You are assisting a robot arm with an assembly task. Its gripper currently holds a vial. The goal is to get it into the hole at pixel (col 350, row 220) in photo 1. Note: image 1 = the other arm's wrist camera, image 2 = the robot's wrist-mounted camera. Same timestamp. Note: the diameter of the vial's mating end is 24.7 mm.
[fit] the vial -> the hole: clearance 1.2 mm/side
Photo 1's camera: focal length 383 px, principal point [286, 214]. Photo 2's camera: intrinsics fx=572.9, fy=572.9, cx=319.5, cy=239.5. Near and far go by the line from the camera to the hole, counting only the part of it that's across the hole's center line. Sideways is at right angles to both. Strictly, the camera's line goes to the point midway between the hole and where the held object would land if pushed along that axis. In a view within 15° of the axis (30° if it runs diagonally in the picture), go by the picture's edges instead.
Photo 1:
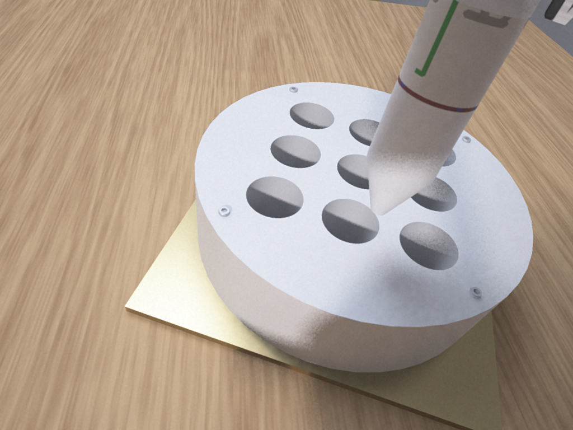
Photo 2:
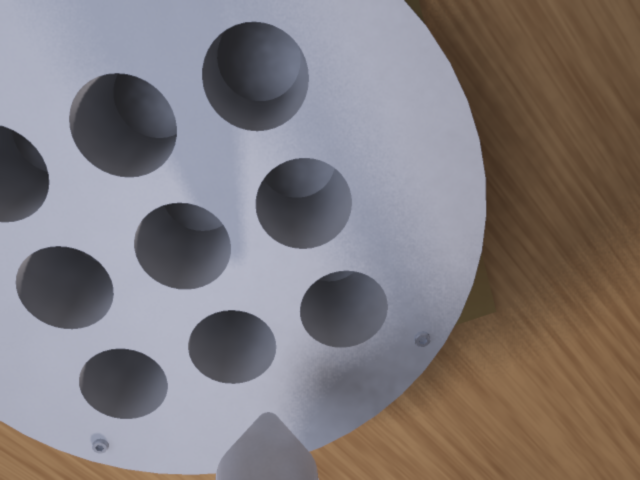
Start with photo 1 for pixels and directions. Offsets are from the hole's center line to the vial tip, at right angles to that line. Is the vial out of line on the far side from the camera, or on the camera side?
On the camera side, 11.4 mm.
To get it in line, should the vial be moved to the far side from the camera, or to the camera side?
To the far side from the camera, 11.4 mm.
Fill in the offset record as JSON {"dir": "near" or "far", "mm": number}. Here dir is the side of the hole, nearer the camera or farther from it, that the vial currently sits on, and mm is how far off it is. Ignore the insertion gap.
{"dir": "near", "mm": 11.4}
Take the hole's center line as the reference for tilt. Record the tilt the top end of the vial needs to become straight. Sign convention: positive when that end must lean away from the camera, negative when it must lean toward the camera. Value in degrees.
-5.4°
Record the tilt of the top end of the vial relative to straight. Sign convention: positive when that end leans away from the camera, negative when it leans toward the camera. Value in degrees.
5.4°
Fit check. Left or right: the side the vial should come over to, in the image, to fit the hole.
Left
